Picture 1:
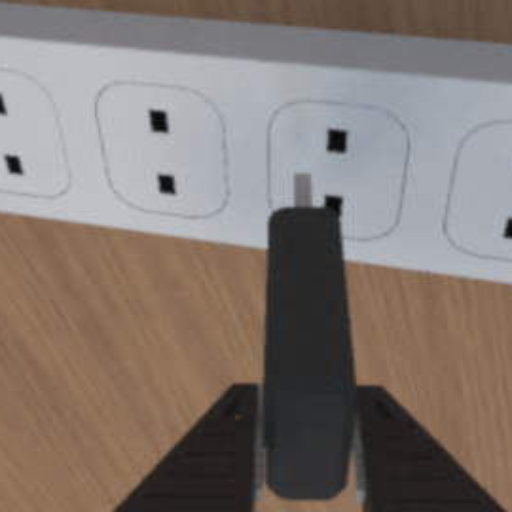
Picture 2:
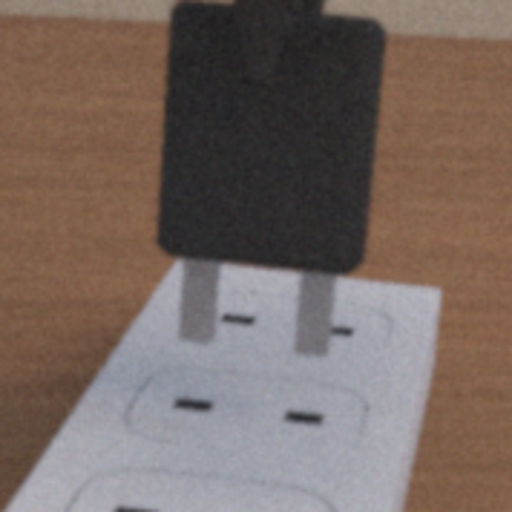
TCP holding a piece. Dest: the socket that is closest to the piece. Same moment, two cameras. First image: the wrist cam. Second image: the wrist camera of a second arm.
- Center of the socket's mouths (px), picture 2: (248, 411)

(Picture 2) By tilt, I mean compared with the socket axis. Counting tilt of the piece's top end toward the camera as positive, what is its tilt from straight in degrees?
-10°

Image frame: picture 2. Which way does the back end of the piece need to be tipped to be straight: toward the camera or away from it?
The back end needs to be tipped toward the camera.

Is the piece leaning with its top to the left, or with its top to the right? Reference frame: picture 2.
Top to the right

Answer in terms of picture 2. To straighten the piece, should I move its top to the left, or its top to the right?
Top to the left
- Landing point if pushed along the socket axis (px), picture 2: (250, 425)
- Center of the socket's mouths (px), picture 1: (334, 174)
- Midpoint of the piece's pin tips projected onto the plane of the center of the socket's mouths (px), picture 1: (311, 176)
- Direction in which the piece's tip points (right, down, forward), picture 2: [-0.10, 0.96, 0.27]

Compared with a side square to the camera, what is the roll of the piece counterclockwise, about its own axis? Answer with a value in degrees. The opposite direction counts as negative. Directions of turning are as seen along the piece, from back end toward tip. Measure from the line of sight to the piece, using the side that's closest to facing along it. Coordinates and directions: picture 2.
-9
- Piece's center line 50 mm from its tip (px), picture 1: (306, 392)
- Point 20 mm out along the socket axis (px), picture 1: (324, 225)
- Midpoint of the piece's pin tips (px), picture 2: (254, 347)
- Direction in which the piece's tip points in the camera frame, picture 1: [0.02, -0.58, 0.82]
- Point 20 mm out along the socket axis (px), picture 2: (253, 315)
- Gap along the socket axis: 16.2 mm
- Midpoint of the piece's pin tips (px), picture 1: (301, 215)

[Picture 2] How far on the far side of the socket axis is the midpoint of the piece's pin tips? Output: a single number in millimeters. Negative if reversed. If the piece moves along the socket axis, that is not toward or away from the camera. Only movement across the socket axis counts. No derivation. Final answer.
-6.5
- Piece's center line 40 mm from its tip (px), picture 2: (270, 132)

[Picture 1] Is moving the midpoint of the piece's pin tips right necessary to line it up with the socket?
Yes

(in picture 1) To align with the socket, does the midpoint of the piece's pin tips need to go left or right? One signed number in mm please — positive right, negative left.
6.1

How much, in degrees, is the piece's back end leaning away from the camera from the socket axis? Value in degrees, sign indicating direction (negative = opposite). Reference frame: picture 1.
-1

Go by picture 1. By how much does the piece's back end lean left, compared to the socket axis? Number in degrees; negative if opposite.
-10
